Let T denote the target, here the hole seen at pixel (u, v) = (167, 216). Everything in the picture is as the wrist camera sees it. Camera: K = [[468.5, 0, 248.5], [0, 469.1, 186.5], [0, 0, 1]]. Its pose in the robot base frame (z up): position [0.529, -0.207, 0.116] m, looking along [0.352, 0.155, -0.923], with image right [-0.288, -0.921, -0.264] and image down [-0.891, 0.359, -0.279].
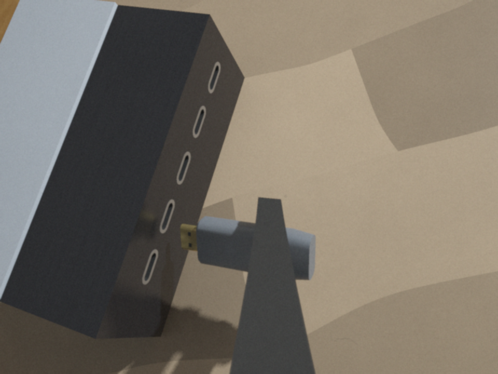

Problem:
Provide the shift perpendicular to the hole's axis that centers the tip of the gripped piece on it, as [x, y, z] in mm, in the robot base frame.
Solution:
[3.6, -2.5, 4.1]

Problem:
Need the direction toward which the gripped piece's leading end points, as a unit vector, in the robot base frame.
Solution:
[0.49, 0.87, -0.06]
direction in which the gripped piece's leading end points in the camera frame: [-0.93, -0.10, 0.36]

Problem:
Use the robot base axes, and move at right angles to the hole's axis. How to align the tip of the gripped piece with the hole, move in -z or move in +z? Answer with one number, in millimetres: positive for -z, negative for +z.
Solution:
-4.1

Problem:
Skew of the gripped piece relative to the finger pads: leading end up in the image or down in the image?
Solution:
down

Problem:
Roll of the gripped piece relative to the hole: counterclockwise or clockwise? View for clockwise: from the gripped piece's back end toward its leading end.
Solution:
counterclockwise

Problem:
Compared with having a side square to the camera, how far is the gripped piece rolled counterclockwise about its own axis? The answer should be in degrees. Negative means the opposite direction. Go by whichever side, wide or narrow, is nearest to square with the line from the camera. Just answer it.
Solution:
28
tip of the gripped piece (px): (182, 236)

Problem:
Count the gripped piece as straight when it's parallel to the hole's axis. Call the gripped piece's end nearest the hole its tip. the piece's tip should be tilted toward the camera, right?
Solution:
yes

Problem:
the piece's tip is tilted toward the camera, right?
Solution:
no

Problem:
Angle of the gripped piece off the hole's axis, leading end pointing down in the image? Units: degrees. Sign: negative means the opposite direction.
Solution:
6

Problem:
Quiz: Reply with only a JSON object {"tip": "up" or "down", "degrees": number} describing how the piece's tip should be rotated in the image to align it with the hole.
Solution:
{"tip": "up", "degrees": 6}

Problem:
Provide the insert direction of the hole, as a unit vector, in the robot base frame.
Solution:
[0.57, 0.82, 0.00]
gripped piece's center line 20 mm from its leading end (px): (241, 246)
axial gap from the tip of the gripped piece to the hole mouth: 5.0 mm

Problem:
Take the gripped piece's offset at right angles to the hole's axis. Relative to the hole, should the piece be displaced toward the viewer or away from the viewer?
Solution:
Toward the viewer
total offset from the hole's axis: 6.0 mm
